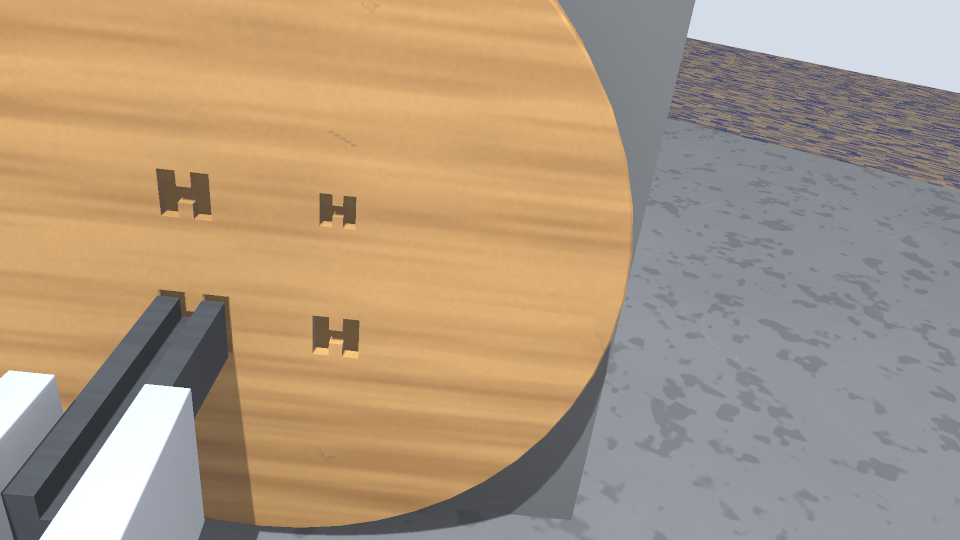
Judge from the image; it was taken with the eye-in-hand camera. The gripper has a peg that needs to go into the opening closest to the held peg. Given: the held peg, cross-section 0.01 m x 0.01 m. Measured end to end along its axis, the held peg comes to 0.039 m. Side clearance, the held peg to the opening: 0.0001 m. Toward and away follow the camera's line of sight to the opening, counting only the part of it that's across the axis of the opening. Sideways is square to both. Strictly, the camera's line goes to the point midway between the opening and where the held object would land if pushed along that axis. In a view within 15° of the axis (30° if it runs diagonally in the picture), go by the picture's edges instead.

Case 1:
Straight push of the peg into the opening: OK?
Yes. It's lined up and straight, so push it straight in.
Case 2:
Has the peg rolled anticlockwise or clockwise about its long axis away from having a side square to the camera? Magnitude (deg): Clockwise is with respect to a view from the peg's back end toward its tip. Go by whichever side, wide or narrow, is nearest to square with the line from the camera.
30° anticlockwise
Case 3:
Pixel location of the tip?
(193, 326)
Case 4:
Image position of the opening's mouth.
(196, 323)
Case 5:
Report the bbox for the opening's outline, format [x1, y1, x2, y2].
[160, 291, 231, 352]
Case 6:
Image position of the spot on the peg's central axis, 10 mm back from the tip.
(167, 365)
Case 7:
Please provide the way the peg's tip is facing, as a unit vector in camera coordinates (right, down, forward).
[0.02, -0.48, 0.87]
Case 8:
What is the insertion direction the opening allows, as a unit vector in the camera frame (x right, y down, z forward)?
[0.02, -0.48, 0.87]
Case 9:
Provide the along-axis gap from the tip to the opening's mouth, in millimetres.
1.2
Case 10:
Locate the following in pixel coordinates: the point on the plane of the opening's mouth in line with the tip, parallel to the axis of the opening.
(196, 322)
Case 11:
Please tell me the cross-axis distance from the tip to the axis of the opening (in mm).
0.1
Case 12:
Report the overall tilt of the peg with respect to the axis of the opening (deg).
0
